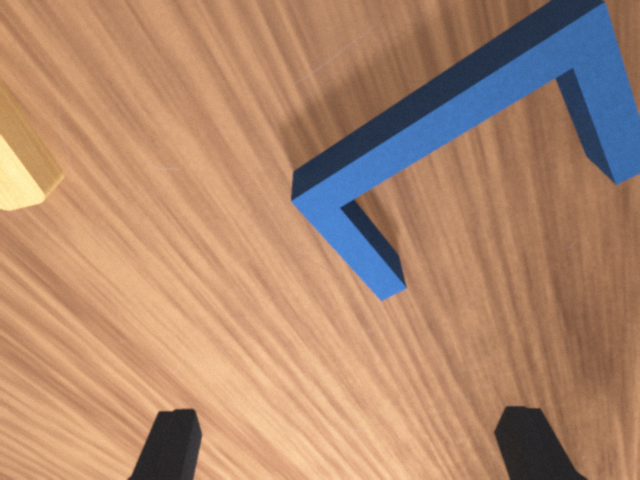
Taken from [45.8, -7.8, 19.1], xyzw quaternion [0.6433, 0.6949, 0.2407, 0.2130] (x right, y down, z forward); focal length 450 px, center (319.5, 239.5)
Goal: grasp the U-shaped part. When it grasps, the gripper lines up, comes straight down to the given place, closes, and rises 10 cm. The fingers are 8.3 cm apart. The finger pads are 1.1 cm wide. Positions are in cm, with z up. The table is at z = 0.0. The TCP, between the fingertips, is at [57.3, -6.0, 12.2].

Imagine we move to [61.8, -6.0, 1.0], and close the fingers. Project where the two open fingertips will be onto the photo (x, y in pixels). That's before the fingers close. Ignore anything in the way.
[248, 271] and [403, 271]

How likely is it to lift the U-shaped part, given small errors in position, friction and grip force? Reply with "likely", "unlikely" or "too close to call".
too close to call
